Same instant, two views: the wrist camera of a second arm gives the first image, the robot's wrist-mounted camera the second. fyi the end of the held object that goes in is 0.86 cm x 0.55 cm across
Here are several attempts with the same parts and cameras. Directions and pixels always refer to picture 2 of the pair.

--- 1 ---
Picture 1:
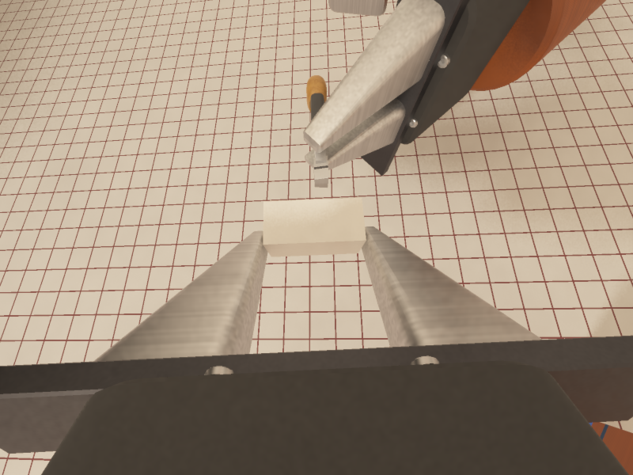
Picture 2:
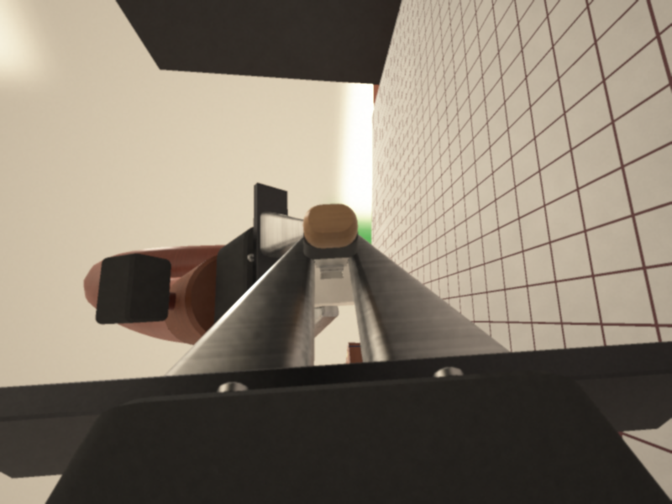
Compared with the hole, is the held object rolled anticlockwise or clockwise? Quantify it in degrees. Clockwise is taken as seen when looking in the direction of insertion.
0°

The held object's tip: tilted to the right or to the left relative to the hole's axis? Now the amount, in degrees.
0°
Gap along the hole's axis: 10.8 mm

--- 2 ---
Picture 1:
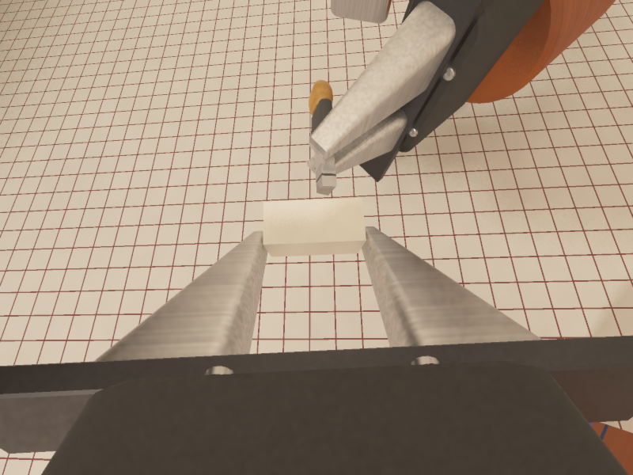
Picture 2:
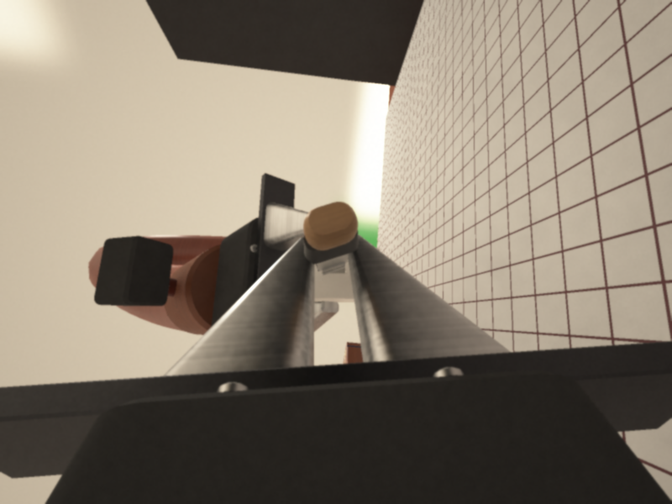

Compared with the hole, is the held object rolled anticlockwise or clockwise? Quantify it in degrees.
19° anticlockwise

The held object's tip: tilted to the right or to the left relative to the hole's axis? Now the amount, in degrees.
0°
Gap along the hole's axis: 7.1 mm

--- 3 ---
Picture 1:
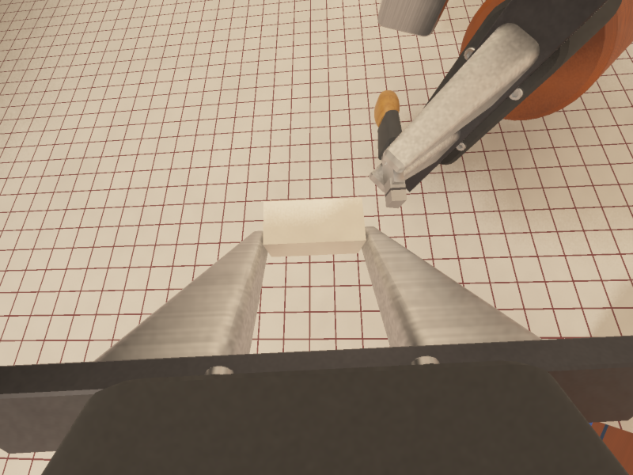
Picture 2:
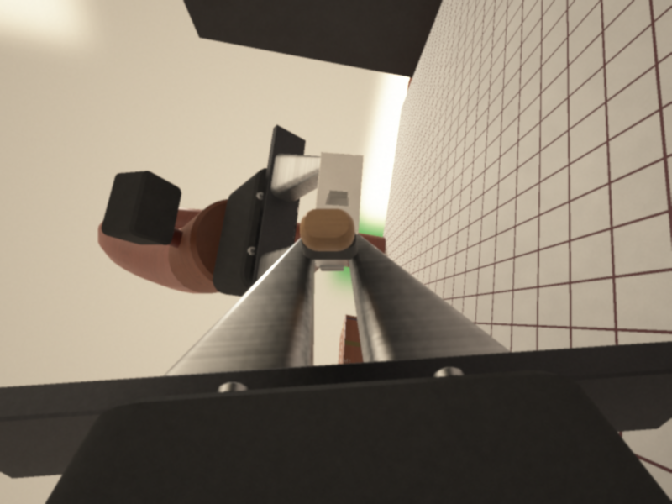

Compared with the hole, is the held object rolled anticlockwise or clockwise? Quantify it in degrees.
5° anticlockwise

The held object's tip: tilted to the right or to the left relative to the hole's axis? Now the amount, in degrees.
1° right
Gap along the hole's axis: 0.5 mm

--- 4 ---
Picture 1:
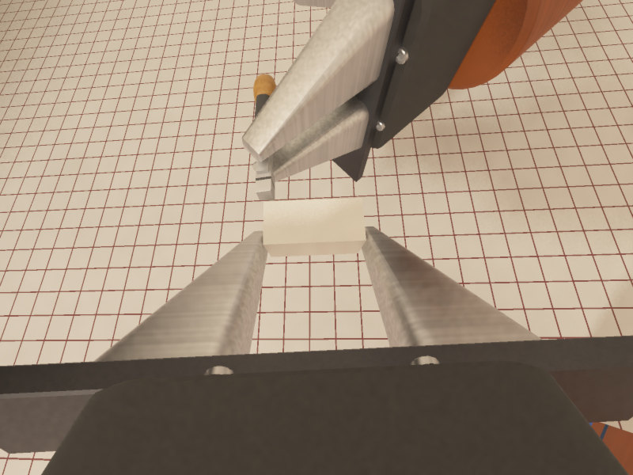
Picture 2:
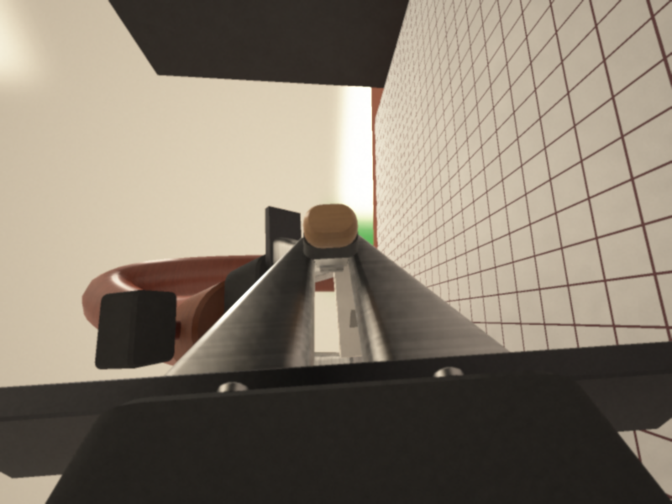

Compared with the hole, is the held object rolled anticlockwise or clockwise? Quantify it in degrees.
1° clockwise

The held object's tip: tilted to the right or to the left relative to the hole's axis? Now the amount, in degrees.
0°
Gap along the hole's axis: 1.4 mm

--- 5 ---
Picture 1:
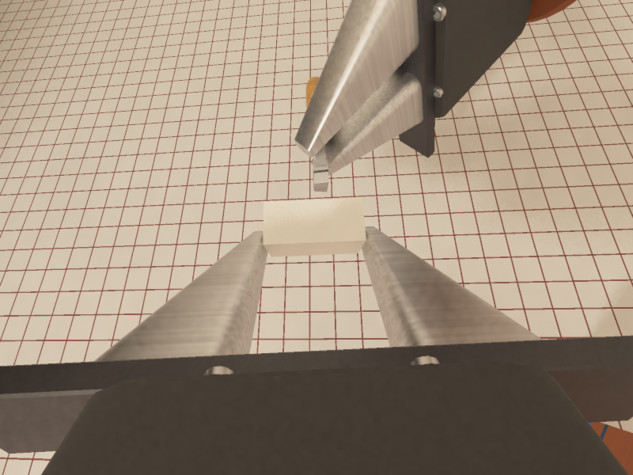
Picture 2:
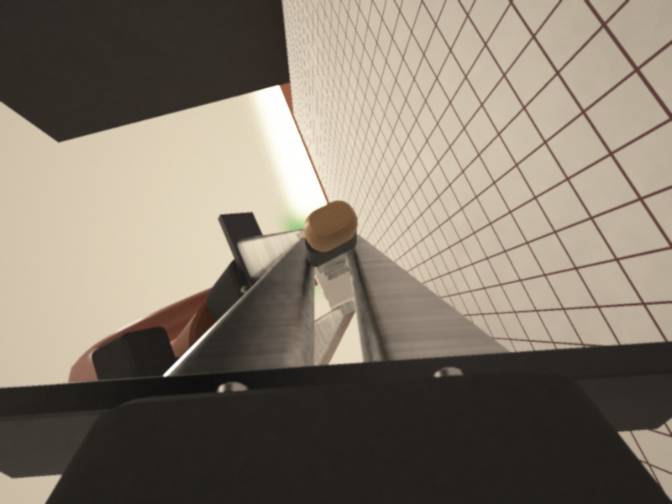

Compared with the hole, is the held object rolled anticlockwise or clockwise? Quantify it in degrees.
2° anticlockwise

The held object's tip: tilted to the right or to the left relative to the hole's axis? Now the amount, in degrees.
0°
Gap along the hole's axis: 8.1 mm

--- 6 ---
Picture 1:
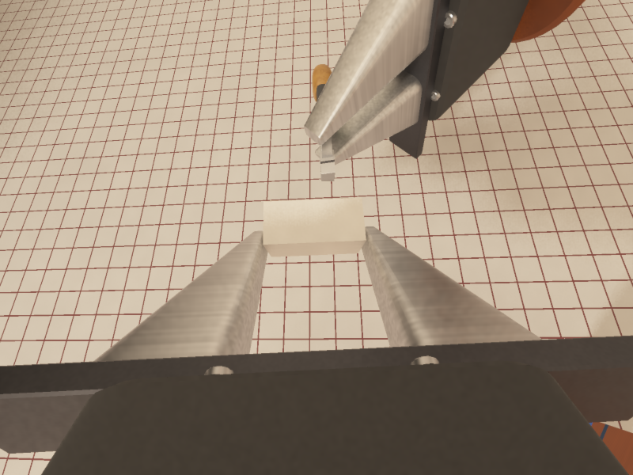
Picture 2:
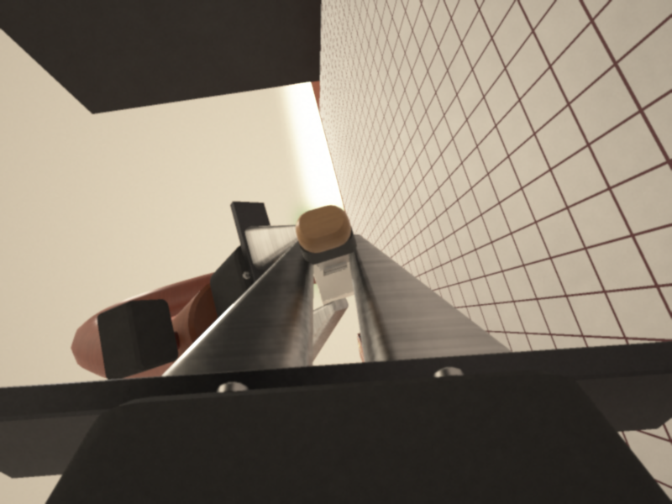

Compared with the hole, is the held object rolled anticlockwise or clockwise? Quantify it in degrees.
2° clockwise

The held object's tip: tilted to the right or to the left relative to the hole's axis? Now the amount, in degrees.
4° right
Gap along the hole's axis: 13.3 mm
